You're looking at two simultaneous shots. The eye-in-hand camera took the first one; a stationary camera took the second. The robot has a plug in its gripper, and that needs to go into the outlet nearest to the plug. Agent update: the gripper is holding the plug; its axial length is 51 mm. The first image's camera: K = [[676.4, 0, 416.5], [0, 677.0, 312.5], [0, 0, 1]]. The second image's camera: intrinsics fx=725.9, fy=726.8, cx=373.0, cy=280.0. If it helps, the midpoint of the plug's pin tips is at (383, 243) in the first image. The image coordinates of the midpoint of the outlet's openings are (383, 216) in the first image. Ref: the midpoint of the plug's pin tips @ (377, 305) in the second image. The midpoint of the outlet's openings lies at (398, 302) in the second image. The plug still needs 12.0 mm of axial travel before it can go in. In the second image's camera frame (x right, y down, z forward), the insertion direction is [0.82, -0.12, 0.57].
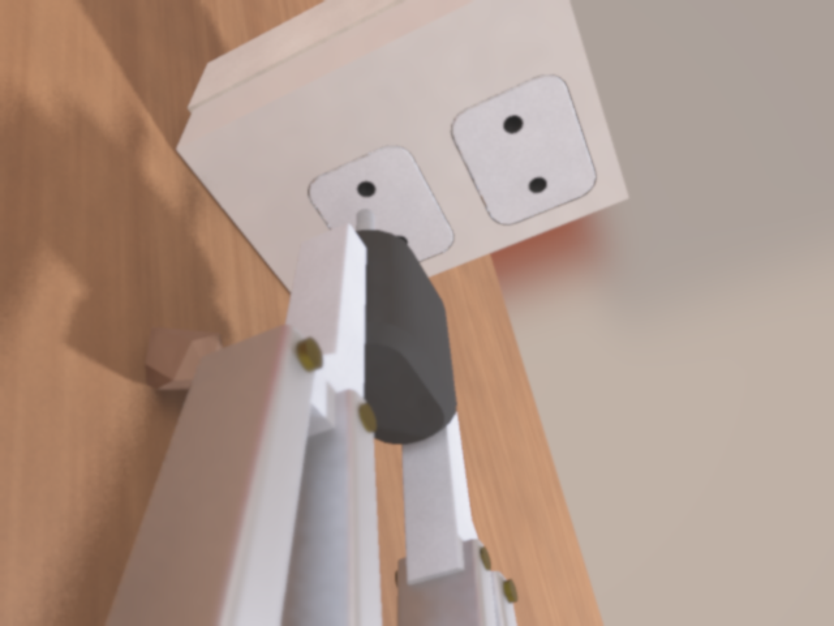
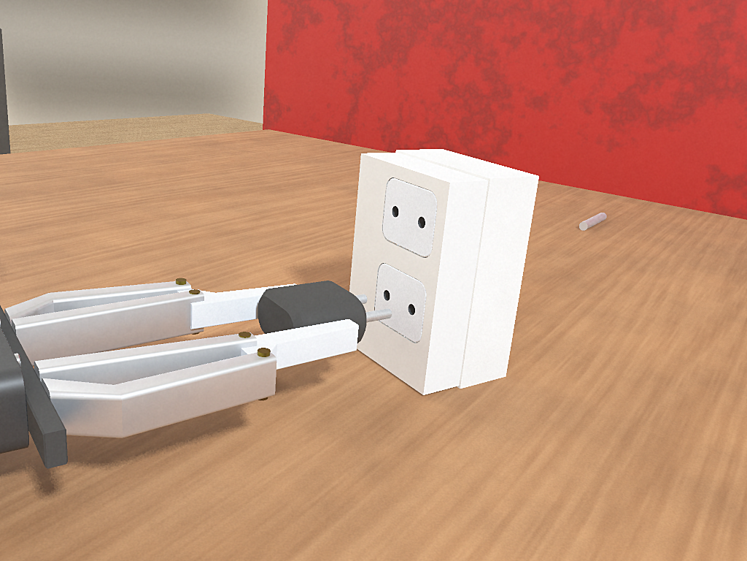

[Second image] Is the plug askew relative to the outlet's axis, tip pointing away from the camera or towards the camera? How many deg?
0°
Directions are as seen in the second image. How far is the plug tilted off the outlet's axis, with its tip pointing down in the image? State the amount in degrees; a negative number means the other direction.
0
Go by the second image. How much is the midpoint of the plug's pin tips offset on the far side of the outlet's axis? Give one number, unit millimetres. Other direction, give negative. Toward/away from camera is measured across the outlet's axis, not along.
0
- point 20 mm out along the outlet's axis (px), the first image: (384, 263)
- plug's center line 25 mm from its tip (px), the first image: (384, 309)
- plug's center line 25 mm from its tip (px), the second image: (329, 313)
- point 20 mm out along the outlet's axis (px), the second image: (362, 308)
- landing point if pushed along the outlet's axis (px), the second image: (398, 302)
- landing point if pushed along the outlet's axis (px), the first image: (382, 216)
